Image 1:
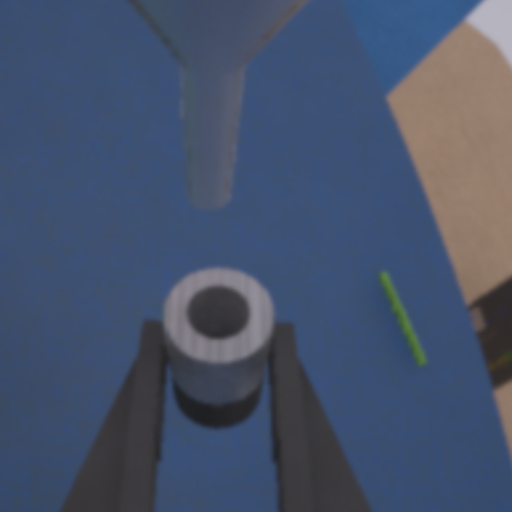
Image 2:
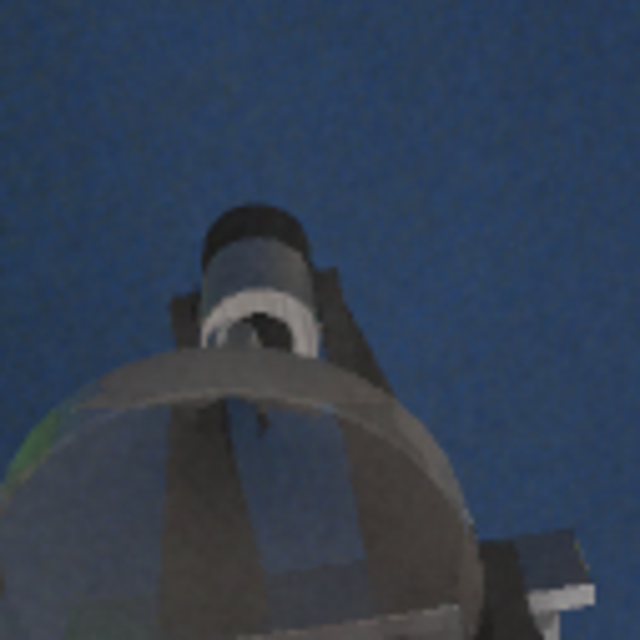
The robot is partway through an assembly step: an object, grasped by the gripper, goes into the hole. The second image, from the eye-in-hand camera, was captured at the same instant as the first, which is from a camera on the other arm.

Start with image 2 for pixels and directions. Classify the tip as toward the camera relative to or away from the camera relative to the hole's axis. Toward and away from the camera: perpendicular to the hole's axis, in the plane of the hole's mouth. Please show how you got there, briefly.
Image 2: tip at x=232, y=341, hole at x=259, y=343
Image 1: tip at x=208, y=195, hole at x=218, y=311
Let g be the gap along the axis, d the offset away from image 2's camera, and s the offset to the right in image 2
s ≈ -4.7 mm
In image 2 it looks -0.4 mm out along the axis: 0.54 g + 0.84 d + 0.02 s = -0.4
In image 1 it looks 22.3 mm out along the axis: 0.54 g - 0.83 d - 0.15 s = 22.3
Solving: g = 19.8 mm, d = -13.1 mm
Answer: Toward
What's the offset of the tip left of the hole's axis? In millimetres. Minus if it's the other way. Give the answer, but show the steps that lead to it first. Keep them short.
Tip at x=232, y=341, hole at x=259, y=343
Gap along the axis ≈ 19.8 mm
Pushed straight in, it lands at x=232, y=283
Its miss has a component of 25.6 px left
Scale that way ≈ 5.44 px/mm
Offset = 25.6 / 5.44 = 4.7 mm
Answer: 4.7
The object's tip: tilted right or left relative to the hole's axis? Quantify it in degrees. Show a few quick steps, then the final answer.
Tip at x=232, y=341
50 mm back along its center line: x=231, y=505
If it were straight, that would be at x=232, y=547
The difference has a component of 0.5 px left
At about 7.72 px/mm, that's 0.5 / 7.72 = 0.1 mm
Its back end leans asin(0.1 / 50) = 0° that way
Answer: 0°
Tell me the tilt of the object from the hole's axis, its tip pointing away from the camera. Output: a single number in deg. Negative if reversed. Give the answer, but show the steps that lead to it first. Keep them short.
Tip at x=232, y=341
50 mm back along its center line: x=231, y=505
If it were straight, that would be at x=232, y=547
The difference has a component of 39.1 px toward the camera
At about 5.74 px/mm, that's 39.1 / 5.74 = 6.8 mm
Its back end leans asin(6.8 / 50) = 8° that way, so its tip points away from the camera
Answer: 8
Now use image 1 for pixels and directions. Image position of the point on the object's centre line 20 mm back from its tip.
x=211, y=105
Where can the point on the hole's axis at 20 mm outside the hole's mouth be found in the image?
x=219, y=251
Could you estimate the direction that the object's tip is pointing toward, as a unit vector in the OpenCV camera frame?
[-0.05, 0.66, 0.75]
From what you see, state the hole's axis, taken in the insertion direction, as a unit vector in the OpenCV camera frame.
[-0.02, 0.56, 0.83]
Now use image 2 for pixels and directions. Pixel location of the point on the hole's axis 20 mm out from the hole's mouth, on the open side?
x=261, y=405
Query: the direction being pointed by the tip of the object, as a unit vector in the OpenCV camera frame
[-0.01, -0.54, 0.84]
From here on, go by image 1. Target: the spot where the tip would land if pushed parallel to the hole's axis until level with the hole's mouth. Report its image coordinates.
x=208, y=258
